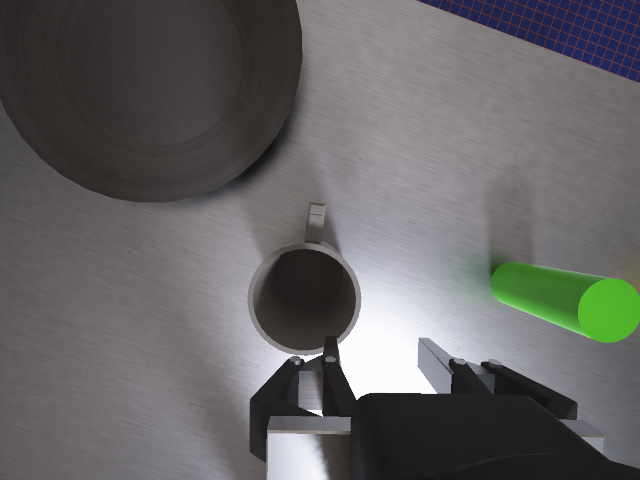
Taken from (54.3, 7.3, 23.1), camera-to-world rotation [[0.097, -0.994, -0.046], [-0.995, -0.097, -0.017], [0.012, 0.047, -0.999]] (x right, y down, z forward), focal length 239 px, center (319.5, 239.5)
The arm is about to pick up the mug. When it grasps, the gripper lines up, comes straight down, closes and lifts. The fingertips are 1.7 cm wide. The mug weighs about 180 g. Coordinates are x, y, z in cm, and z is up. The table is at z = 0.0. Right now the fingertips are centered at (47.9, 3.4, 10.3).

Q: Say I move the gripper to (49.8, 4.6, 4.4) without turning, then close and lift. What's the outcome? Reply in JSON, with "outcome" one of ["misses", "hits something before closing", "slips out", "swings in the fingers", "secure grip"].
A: {"outcome": "secure grip"}

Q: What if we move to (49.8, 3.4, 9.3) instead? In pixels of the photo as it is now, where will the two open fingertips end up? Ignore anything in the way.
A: (338, 312) and (414, 313)

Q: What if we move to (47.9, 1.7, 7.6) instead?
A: (358, 332) and (425, 334)

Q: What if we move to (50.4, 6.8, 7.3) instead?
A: (286, 286) and (353, 288)

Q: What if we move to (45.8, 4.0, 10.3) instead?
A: (321, 388) and (402, 389)

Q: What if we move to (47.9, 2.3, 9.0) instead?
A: (352, 341) and (426, 343)

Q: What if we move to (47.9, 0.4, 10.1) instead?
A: (388, 353) and (468, 355)

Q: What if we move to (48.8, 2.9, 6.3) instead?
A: (339, 311) and (402, 312)
